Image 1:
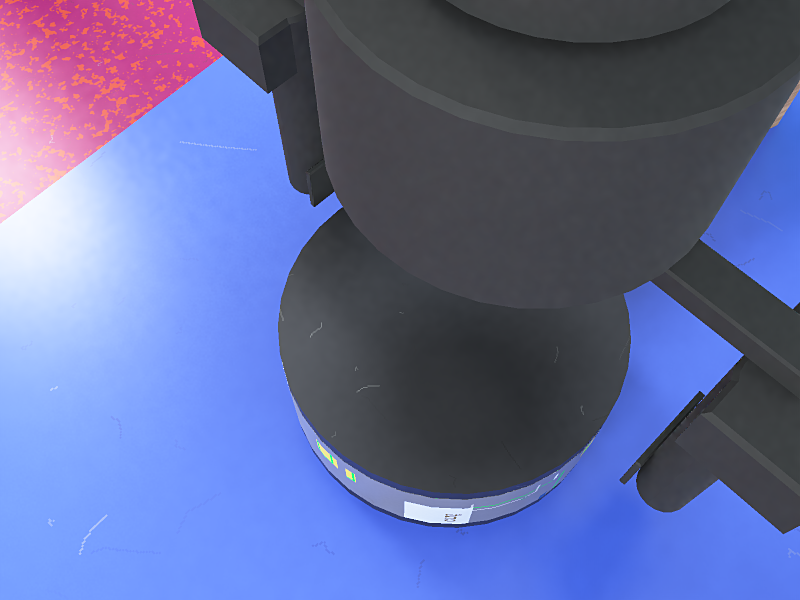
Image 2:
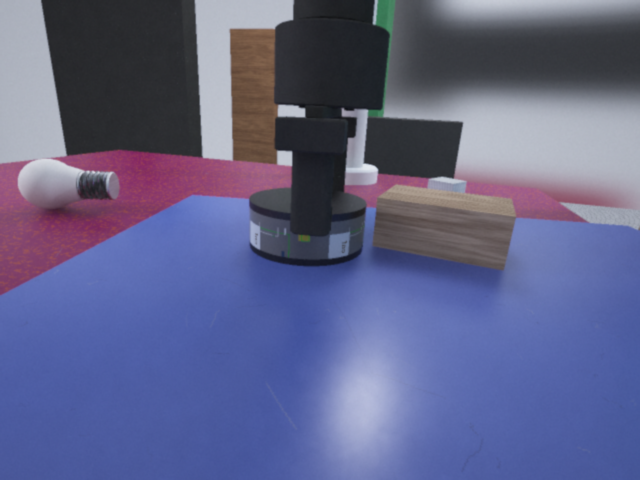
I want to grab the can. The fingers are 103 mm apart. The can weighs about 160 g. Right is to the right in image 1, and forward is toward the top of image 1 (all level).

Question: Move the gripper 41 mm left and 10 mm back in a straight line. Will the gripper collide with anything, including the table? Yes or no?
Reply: Yes
